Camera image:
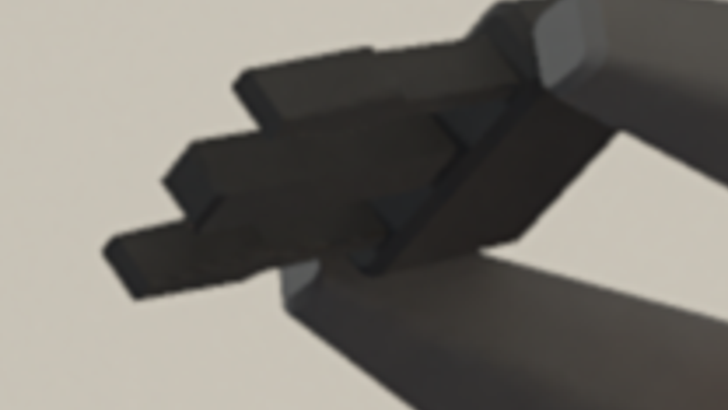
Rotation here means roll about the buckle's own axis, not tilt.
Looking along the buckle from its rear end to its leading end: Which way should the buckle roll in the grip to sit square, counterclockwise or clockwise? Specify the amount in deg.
counterclockwise, 9°
